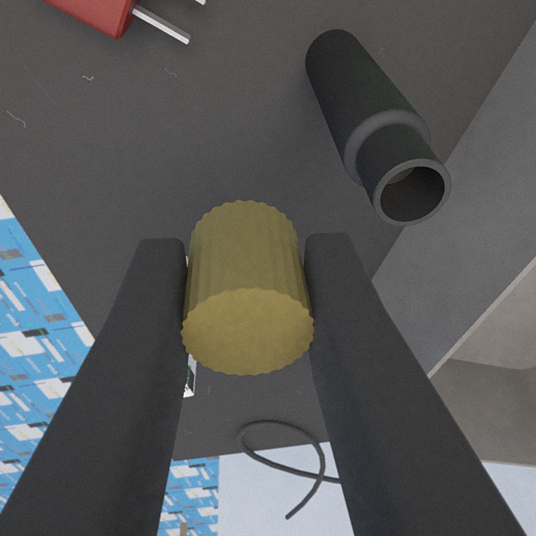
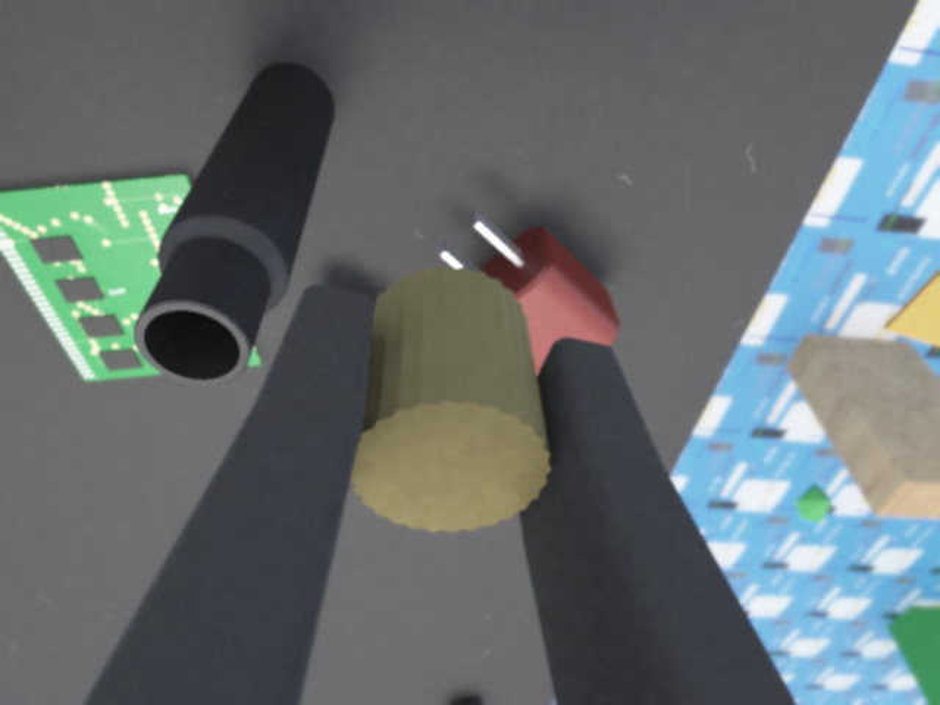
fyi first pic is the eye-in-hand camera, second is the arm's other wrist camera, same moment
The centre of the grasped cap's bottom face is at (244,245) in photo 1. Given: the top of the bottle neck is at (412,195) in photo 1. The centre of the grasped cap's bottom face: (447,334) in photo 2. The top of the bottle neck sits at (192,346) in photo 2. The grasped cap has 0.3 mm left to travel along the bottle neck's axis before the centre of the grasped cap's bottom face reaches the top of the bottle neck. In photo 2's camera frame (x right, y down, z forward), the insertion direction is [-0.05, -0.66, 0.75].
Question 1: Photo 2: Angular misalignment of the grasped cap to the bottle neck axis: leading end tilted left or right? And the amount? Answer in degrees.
0°

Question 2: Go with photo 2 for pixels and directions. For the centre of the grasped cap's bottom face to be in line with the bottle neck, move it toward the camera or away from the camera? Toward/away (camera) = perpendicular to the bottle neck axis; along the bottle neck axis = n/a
Away
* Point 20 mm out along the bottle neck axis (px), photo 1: (447,255)
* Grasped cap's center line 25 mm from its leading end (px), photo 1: (248,331)
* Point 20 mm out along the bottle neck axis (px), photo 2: (149,450)
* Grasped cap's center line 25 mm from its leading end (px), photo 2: (449,465)
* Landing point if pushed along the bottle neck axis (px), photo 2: (447,333)
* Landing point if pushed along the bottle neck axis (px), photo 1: (244,244)
